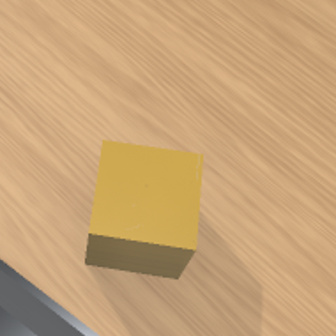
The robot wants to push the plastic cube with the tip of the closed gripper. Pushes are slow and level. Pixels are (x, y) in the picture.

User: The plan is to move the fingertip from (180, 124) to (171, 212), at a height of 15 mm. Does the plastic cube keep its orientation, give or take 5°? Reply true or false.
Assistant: false
